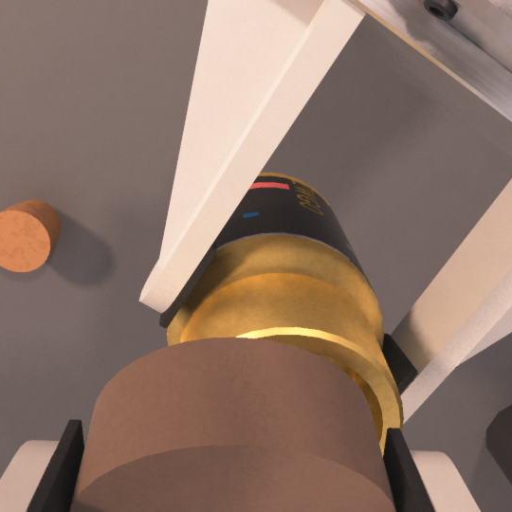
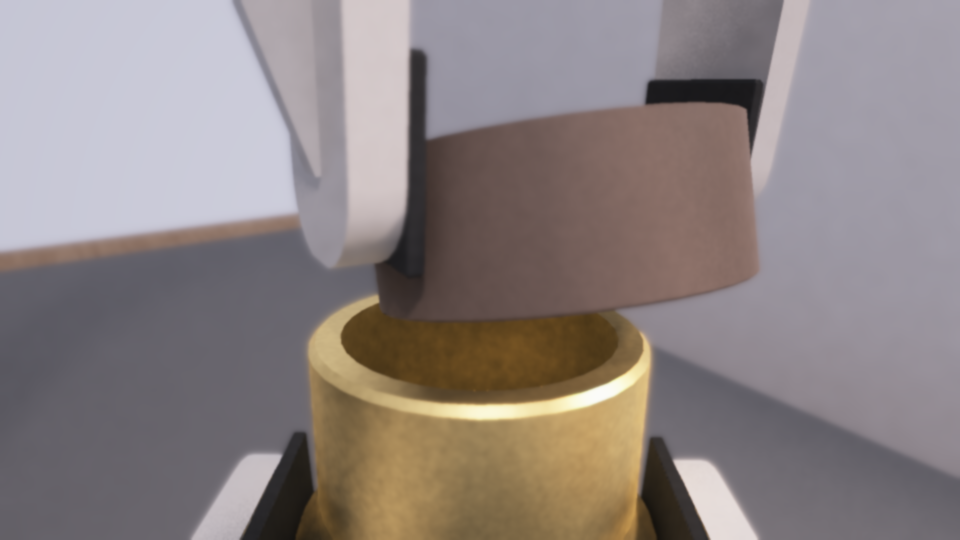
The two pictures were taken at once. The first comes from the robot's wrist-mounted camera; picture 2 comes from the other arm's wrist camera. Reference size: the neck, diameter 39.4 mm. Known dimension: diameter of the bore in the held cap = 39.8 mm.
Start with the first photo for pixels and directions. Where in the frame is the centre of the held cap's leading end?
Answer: [231, 432]
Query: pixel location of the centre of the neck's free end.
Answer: [284, 430]
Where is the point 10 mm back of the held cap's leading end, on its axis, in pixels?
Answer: [231, 494]
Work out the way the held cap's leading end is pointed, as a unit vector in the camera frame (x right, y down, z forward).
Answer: [0.01, -0.60, 0.80]
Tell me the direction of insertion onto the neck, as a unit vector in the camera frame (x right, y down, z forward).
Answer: [0.03, -0.41, 0.91]
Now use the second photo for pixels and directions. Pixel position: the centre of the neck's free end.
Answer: [479, 327]
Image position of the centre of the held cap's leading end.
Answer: [560, 284]
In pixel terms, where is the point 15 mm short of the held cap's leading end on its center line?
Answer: [546, 158]
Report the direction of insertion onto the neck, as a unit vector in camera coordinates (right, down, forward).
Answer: [-0.01, 0.97, 0.26]
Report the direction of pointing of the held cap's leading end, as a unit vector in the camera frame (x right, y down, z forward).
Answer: [0.12, 0.99, 0.08]
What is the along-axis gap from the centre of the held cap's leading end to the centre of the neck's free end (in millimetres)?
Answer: 4.9 mm
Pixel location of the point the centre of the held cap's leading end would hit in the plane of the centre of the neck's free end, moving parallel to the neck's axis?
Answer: [558, 323]
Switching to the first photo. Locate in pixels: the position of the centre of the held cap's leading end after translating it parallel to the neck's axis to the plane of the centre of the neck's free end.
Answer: [231, 411]
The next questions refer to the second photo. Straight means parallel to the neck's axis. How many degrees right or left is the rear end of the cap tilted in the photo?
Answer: 9° left.
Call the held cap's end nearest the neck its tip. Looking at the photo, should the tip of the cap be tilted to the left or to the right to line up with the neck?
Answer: To the left.
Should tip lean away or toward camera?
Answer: away
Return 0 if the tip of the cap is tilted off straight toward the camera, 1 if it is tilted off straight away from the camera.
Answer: 0
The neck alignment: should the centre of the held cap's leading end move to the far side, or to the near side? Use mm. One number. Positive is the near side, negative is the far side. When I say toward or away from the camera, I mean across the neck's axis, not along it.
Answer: 2.2
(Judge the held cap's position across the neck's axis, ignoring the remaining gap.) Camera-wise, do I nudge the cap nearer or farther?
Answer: nearer
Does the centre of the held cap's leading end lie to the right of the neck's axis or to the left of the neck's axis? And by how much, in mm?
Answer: Right, 9.5 mm
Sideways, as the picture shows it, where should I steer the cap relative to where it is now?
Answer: Further left
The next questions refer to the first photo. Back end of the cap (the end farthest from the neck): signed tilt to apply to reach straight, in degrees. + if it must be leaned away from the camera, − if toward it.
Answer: -13°
